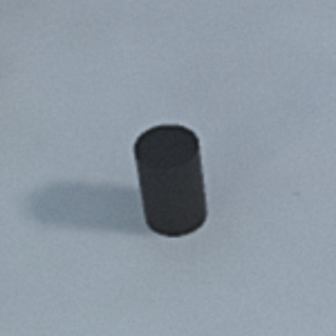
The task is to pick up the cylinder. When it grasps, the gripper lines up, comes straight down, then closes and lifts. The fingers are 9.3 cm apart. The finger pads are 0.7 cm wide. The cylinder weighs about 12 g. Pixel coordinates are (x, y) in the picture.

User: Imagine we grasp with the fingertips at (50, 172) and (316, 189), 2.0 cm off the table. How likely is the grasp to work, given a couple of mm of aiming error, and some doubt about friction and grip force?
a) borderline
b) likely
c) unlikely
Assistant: b
